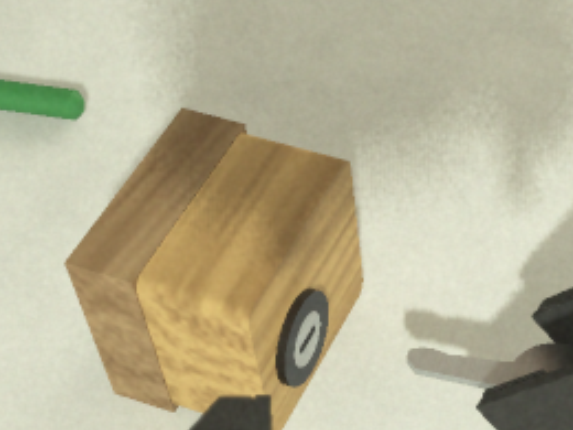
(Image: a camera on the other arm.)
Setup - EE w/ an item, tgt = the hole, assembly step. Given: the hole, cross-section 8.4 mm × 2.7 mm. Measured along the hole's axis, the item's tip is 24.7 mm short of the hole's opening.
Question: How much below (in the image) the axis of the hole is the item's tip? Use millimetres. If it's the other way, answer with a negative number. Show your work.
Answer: Tip at [407, 356], hole at [307, 339]
Gap along the axis ≈ 24.7 mm
Pushed straight in, it lands at [314, 328]
Its miss has a component of 12.7 px toward the top of the picture
Scale that way ≈ 4.14 px/mm
Offset = 12.7 / 4.14 = 3.1 mm
=> -3.1

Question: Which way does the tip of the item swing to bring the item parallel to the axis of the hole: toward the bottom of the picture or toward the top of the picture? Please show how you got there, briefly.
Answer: Tip at [407, 356]
20 mm back along its center line: [489, 373]
If it were straight, that would be at [486, 379]
The difference has a component of 6.9 px toward the top of the picture
At about 4.25 px/mm, that's 6.9 / 4.25 = 1.6 mm
Its rear end leans asin(1.6 / 20) = 5° that way, so its tip points toward the bottom of the picture
=> Up

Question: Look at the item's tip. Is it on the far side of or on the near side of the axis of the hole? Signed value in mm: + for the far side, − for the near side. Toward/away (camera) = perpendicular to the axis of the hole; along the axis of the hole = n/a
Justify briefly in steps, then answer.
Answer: Tip at [407, 356], hole at [307, 339]
Gap along the axis ≈ 24.7 mm
Pushed straight in, it lands at [314, 328]
Its miss has a component of 3.5 px to the far side
Scale that way ≈ 1.46 px/mm
Offset = 3.5 / 1.46 = 2.4 mm
=> 2.4
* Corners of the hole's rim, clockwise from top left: [314, 323], [315, 330], [300, 355], [299, 348]
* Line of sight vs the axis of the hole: 69°
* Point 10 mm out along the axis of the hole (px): [345, 350]
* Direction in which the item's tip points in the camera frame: [-0.97, -0.21, 0.15]
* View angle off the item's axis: 79°
